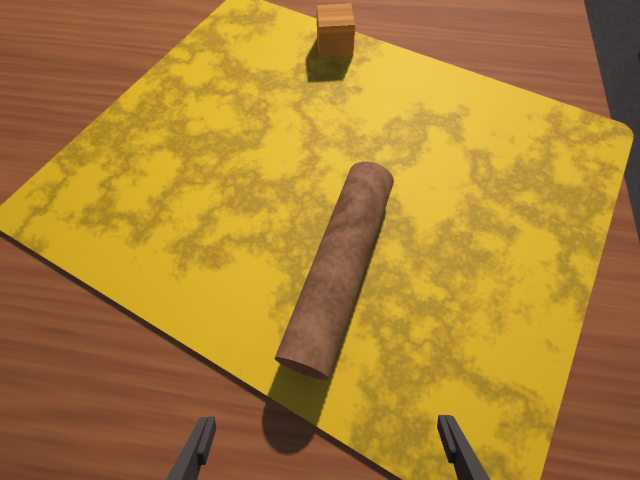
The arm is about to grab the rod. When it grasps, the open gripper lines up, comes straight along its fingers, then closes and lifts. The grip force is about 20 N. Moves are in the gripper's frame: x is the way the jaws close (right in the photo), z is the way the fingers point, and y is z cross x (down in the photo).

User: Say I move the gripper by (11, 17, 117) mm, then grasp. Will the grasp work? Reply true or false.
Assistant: true

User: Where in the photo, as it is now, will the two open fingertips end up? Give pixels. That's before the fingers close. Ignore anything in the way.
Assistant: (282, 294) and (403, 293)

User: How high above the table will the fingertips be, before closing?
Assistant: 8 mm

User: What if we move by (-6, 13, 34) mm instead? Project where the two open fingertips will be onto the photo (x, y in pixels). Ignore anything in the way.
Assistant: (224, 383) and (399, 381)

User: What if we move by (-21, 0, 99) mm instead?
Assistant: (221, 284) and (353, 282)

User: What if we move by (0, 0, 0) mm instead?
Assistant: (215, 421) and (437, 419)

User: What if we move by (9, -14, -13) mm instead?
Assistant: (229, 418) and (482, 416)

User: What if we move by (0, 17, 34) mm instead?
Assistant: (239, 390) and (412, 389)

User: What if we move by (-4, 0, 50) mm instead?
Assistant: (233, 334) and (398, 333)

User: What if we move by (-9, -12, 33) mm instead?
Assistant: (209, 335) and (395, 333)

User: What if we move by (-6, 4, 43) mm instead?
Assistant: (227, 352) and (396, 350)
